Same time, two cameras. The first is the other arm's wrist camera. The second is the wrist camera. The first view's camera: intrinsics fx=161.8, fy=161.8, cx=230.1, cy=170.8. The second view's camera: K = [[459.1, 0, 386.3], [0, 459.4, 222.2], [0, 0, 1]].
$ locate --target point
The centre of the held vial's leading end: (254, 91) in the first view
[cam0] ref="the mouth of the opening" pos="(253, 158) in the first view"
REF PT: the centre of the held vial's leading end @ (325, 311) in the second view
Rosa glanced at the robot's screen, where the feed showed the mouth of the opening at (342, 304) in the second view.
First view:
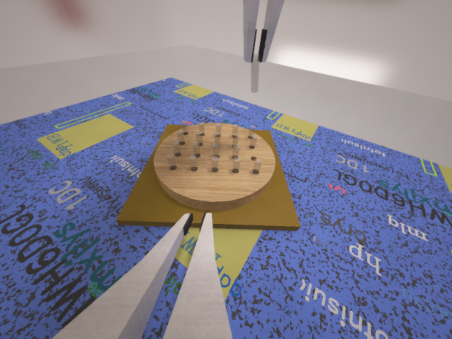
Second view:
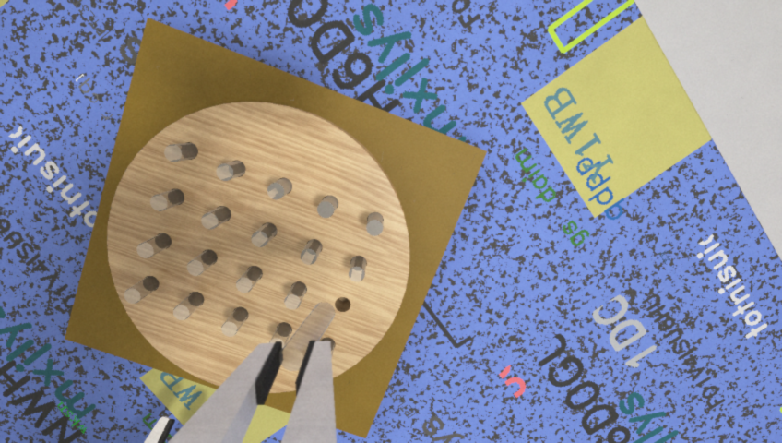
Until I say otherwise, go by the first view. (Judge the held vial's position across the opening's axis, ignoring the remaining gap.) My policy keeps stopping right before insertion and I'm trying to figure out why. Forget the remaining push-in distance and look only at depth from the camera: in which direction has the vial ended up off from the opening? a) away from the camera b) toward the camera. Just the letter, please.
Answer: a

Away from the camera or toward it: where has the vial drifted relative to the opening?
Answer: Away from it
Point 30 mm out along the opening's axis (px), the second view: (337, 326)
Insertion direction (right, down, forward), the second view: [-0.01, -0.21, 0.98]

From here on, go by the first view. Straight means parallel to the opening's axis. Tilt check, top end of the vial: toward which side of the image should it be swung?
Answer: Right

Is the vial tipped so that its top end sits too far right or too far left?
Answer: left
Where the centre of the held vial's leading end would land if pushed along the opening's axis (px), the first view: (245, 146)
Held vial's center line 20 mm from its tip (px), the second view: (308, 334)

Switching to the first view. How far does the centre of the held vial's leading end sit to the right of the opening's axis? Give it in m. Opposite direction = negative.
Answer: -0.016
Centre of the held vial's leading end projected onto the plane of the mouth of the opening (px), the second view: (342, 254)
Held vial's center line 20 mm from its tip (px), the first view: (254, 73)
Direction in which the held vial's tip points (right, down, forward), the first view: [0.09, 0.63, 0.77]
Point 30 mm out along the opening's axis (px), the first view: (257, 141)

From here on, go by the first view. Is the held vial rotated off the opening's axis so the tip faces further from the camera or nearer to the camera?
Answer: Further

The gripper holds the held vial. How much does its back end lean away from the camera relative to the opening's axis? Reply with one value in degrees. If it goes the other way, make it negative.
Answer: -7

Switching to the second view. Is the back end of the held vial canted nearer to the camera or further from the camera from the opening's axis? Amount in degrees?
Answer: 5 degrees further

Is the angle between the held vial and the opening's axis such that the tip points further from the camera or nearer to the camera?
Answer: Nearer
